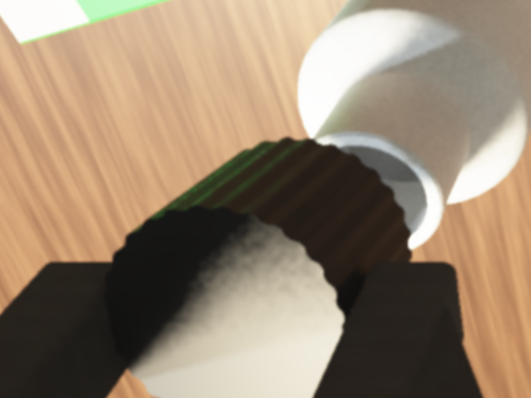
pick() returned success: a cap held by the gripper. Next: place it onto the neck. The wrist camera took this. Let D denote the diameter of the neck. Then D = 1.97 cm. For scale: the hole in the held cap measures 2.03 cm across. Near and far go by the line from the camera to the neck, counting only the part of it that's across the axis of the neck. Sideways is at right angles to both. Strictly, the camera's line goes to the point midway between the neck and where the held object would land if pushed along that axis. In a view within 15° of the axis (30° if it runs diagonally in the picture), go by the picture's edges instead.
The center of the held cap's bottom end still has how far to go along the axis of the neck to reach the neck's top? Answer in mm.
16.3 mm
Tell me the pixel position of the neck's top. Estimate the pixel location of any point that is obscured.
(366, 197)
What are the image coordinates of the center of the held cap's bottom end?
(307, 238)
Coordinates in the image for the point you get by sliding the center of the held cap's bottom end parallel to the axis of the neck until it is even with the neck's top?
(358, 152)
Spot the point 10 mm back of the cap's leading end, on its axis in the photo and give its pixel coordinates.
(261, 284)
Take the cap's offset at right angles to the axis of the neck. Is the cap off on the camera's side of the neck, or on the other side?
the camera's side
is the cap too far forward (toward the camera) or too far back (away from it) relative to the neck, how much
too far forward, 5.9 mm
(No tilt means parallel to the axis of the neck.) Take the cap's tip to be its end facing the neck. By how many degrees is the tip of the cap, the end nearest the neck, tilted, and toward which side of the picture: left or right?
9.1° to the right
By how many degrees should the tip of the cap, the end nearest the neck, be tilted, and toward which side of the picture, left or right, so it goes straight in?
9.1° to the left
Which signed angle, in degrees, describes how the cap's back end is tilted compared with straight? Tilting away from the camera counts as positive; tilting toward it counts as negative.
-9.0°
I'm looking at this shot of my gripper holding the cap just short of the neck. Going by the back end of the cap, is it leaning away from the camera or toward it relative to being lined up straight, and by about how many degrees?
Toward the camera, 9.0°
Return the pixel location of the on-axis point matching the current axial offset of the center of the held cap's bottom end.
(317, 285)
